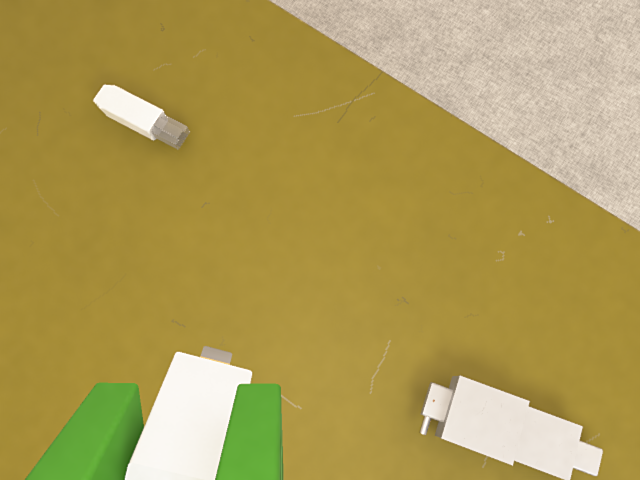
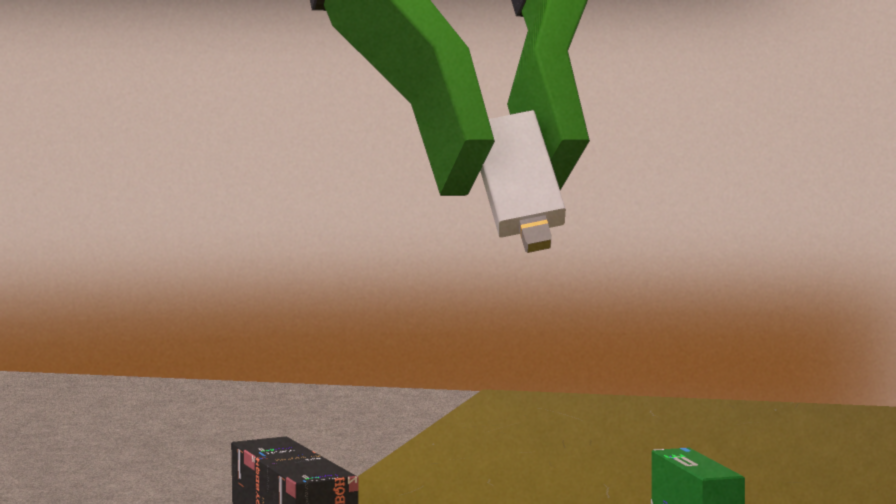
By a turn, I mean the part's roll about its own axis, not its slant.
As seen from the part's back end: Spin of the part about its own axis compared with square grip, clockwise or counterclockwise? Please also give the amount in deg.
17 degrees clockwise
